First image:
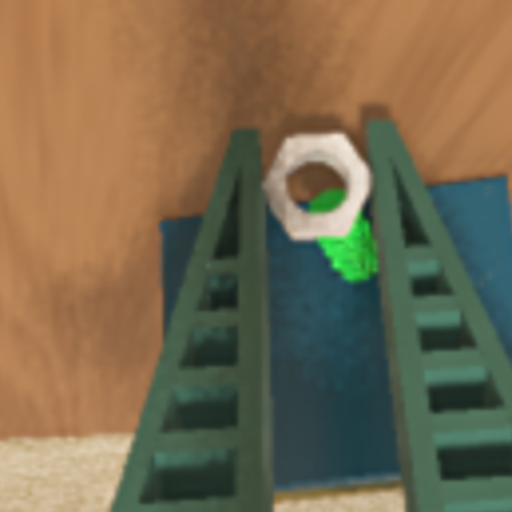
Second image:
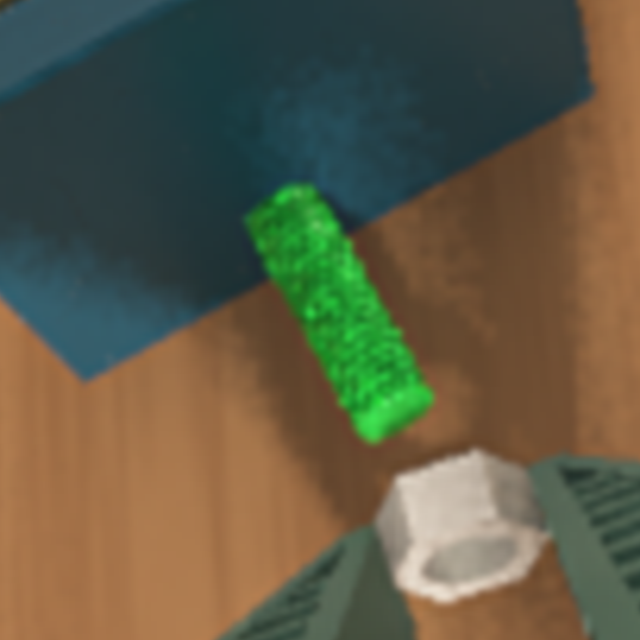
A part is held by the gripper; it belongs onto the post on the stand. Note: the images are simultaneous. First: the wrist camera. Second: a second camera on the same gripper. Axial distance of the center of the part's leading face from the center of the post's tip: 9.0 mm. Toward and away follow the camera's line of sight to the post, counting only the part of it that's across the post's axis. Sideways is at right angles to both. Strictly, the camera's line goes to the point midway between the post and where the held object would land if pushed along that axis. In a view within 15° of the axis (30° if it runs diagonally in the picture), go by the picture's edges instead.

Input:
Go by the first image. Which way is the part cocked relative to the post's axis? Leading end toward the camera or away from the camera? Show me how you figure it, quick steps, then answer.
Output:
Leading end at (316, 192)
10 mm back along its center line: (319, 177)
If it were straight, that would be at (302, 166)
The difference has a component of 17.1 px toward the camera
At about 7.04 px/mm, that's 17.1 / 7.04 = 2.4 mm
Its rear end leans asin(2.4 / 10) = 14° that way, so its leading end points away from the camera
=> Away
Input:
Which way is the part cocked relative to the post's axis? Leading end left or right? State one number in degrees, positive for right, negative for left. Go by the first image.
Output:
-8
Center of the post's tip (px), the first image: (333, 213)
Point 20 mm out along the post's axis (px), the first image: (307, 164)
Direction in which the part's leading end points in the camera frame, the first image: [-0.10, 0.14, 0.99]
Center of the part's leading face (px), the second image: (452, 494)
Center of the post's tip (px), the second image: (397, 416)
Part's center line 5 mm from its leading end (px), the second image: (465, 542)
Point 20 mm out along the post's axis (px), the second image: (500, 602)
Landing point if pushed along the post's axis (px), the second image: (406, 412)
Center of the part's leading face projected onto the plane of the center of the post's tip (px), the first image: (327, 212)
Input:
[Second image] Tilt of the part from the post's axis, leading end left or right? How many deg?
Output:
12° right
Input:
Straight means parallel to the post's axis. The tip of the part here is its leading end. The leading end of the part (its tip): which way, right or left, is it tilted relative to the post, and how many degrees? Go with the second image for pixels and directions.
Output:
Right, 12°
